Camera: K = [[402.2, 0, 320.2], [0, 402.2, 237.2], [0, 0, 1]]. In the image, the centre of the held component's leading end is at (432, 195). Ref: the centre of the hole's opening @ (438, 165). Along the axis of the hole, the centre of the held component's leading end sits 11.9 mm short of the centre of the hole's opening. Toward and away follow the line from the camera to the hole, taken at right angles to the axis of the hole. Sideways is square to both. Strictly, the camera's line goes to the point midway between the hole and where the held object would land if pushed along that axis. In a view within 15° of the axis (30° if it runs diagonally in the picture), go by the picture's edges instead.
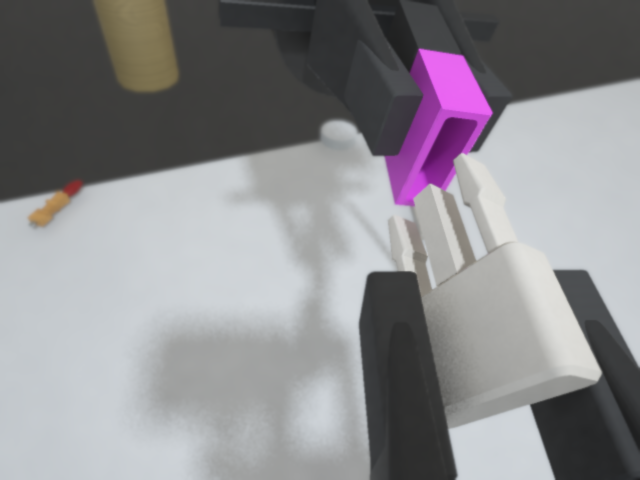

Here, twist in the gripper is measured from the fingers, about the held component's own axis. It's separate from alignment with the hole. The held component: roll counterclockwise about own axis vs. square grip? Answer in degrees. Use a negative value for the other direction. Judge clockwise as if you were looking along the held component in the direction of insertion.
-31
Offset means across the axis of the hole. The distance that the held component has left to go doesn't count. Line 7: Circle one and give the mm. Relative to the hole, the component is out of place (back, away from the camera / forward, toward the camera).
Forward, toward the camera, 3 mm
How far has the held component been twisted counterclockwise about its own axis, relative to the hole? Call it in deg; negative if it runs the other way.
-21
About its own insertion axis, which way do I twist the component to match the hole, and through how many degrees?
Counterclockwise, through 21 degrees.
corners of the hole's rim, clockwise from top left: (446, 116), (480, 120), (431, 203), (404, 201)
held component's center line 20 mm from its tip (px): (454, 267)
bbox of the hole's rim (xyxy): [404, 116, 480, 203]
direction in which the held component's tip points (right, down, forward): [-0.05, -0.79, 0.61]
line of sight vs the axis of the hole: 46 degrees
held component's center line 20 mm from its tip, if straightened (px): (454, 267)
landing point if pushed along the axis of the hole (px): (422, 160)
